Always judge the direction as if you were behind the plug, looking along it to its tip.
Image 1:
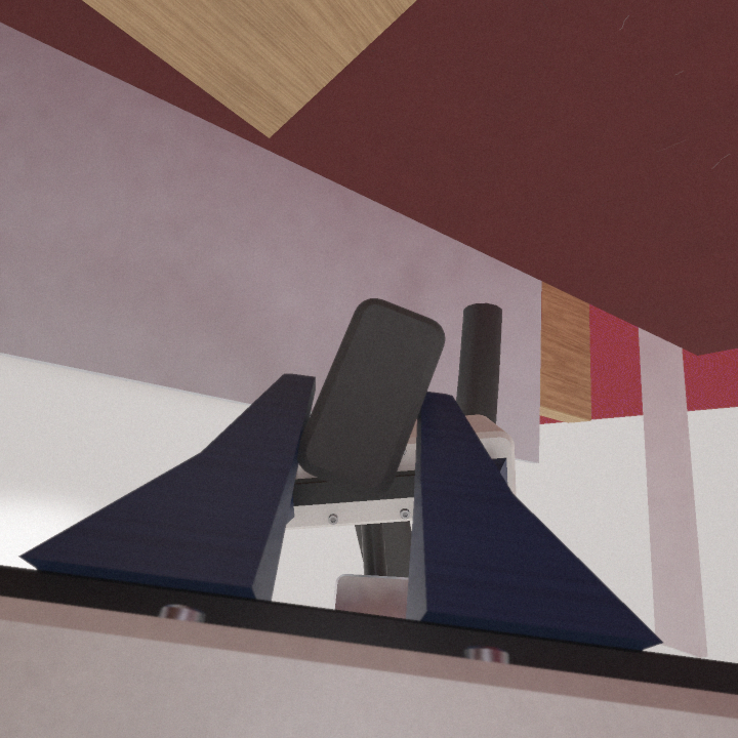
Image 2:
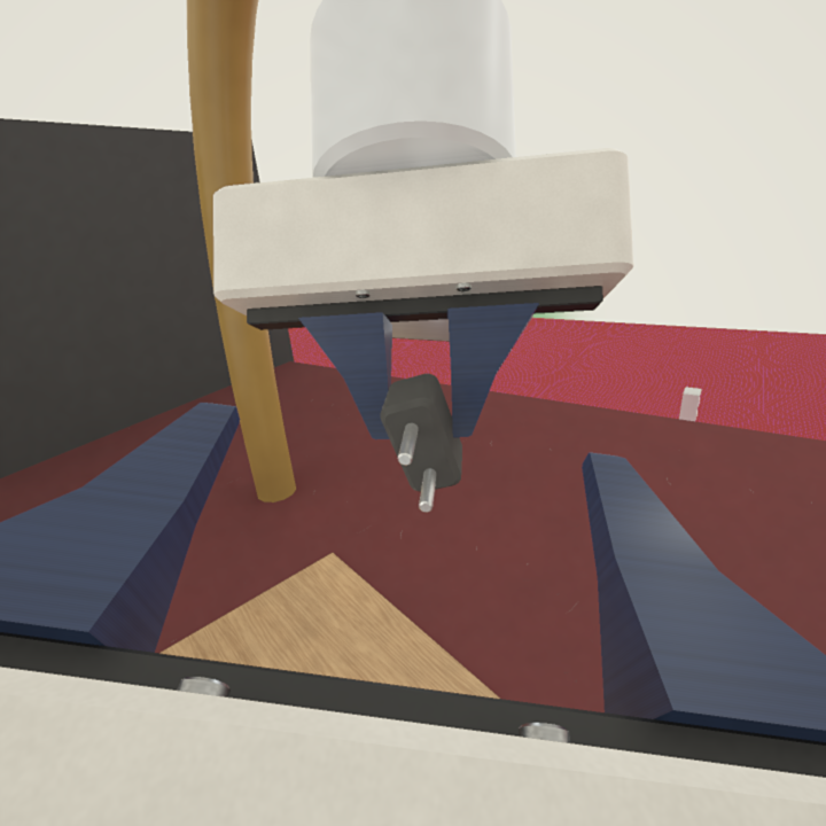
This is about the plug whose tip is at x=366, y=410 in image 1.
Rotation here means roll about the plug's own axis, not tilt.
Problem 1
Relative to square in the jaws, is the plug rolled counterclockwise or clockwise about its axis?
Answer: Clockwise

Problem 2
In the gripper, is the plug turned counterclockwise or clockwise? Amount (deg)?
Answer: Clockwise, 14°
